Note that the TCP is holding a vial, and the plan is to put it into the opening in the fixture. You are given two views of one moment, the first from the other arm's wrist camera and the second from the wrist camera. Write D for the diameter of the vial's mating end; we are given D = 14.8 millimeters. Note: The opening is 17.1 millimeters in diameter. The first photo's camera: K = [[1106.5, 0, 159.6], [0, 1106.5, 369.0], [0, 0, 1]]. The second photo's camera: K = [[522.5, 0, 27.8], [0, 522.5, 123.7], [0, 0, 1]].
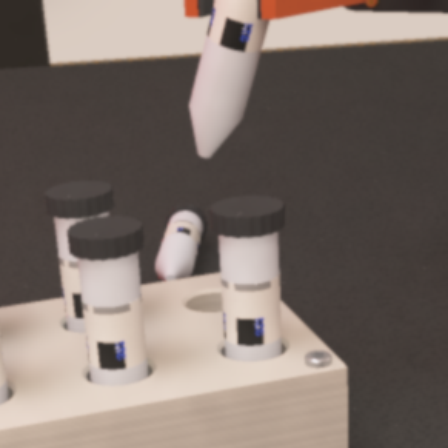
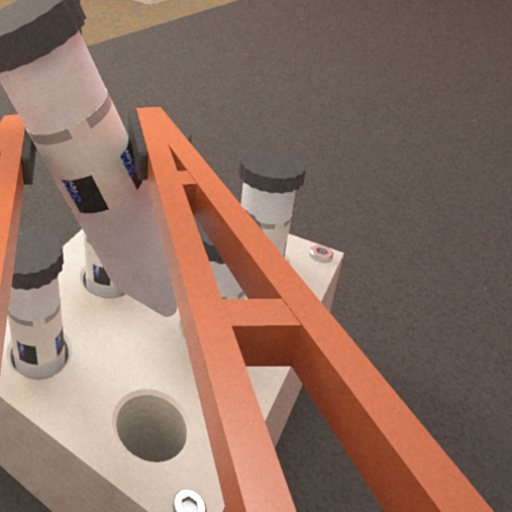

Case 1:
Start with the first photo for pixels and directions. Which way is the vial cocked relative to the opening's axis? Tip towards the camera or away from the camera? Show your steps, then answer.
If it were straight, the vial would be seen about 76° from end-on
It's seen about 64° from end-on
Its rear end leans 76 - 64 = 12° towards the camera, so its tip points away from the camera
=> away
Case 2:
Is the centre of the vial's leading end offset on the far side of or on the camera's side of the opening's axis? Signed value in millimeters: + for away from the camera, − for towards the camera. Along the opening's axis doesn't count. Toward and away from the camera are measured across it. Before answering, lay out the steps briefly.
The first photo: tip at [204, 154], opening at [214, 299]
The second photo: tip at [168, 309], opening at [151, 424]
Let g be the gap along the axis, d the offset away from the first photo's camera, and s the offset to the right in the first photo
s ≈ -0.3 mm
In the first photo it looks 40.5 mm out along the axis: 0.93 g + 0.37 d = 40.5
In the second photo it looks 21.0 mm out along the axis: 0.54 g - 0.57 d - 0.61 s = 21.0
Solving: g = 42.2 mm, d = 3.4 mm
=> 3.4
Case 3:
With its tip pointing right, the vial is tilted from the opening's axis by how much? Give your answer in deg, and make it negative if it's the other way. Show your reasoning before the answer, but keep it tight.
Tip at [204, 154]
30 mm back along its center line: [231, 52]
If it were straight, that would be at [197, 43]
The difference has a component of 32.6 px right
At about 3.79 px/mm, that's 32.6 / 3.79 = 8.6 mm
Its rear end leans asin(8.6 / 30) = 17° that way, so its tip points left
=> -17
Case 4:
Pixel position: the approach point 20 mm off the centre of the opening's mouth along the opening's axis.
[210, 234]
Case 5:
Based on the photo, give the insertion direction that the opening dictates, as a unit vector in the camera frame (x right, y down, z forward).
[0.08, 0.90, 0.42]
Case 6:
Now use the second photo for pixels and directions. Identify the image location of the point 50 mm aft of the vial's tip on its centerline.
[66, 110]
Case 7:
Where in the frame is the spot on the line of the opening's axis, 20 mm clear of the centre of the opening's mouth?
[152, 369]
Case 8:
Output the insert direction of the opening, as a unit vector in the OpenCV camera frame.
[0.09, 0.88, 0.46]
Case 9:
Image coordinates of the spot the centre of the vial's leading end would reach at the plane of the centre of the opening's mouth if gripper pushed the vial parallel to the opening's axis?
[163, 435]
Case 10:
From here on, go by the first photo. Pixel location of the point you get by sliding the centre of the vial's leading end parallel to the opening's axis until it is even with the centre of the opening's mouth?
[213, 295]
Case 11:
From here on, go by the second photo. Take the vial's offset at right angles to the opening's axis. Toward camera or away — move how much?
2.2 mm away from the camera.
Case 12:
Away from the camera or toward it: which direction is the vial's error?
Toward the camera.
